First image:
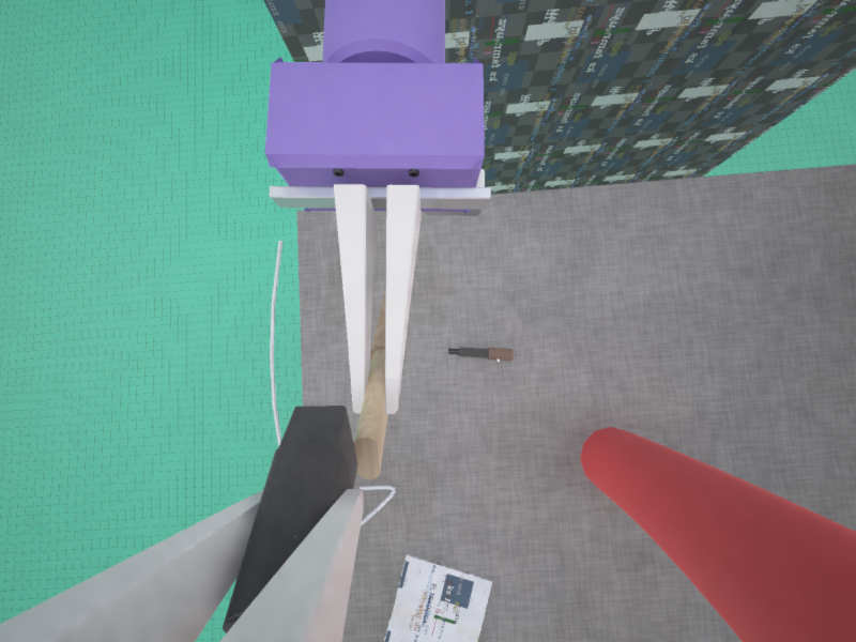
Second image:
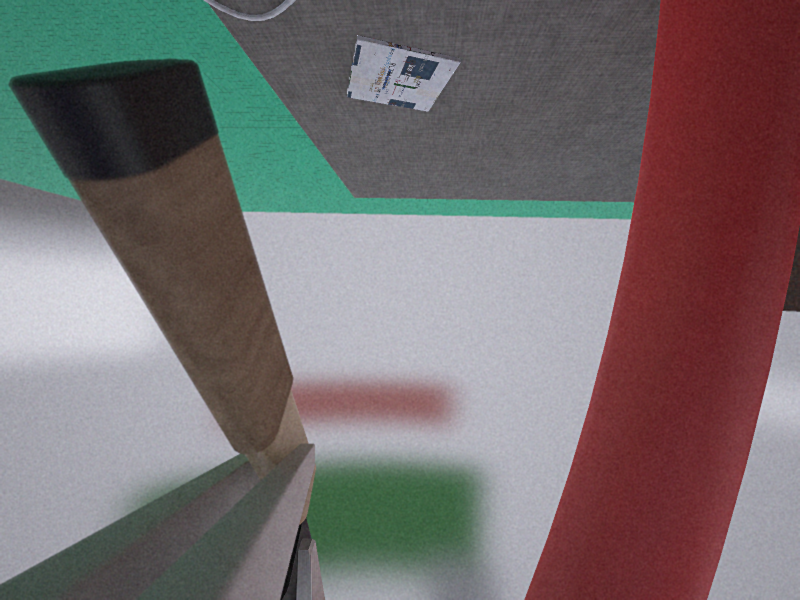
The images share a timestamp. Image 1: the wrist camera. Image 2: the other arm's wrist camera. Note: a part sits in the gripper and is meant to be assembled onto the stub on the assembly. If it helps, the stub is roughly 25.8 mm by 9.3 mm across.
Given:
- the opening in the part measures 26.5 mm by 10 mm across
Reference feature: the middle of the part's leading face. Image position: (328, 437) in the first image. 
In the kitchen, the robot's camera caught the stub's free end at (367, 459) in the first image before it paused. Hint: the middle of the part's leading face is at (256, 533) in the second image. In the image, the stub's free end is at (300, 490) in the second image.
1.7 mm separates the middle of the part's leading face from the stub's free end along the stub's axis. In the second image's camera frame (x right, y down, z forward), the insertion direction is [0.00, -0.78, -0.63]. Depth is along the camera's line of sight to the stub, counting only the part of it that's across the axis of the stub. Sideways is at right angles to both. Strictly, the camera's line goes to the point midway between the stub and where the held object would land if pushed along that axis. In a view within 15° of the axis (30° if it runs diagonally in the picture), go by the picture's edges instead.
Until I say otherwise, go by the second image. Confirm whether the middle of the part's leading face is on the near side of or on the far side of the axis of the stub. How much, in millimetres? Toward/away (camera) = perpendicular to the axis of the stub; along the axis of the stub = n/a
near side, 2.0 mm
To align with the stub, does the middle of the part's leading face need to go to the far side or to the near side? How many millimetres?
far side, 2.0 mm
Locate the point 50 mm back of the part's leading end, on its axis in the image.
(287, 565)
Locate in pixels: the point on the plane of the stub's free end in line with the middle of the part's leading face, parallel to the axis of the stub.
(255, 531)
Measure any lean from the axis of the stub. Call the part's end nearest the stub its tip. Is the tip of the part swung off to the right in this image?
No.
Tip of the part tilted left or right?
Left
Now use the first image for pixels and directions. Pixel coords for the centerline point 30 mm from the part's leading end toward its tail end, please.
(306, 517)
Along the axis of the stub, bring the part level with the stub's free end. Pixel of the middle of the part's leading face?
(329, 434)
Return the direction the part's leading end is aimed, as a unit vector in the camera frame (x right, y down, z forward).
[0.00, -0.56, 0.83]
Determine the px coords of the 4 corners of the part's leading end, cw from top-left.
(294, 405), (346, 404), (358, 465), (313, 466)
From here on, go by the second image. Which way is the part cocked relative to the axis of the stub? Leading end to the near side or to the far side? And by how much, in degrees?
near side, 1°
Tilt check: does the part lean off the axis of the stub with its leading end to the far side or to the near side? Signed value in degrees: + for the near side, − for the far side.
1
